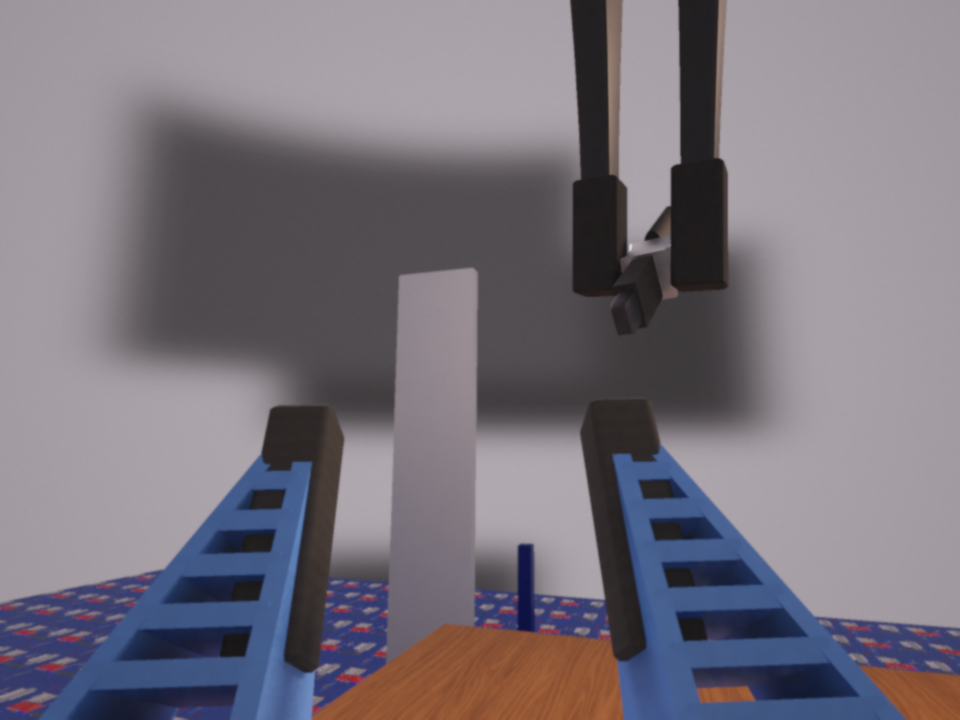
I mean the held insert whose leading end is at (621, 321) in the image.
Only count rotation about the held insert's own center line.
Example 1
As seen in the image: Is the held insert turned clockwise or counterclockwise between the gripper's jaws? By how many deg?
counterclockwise, 8°
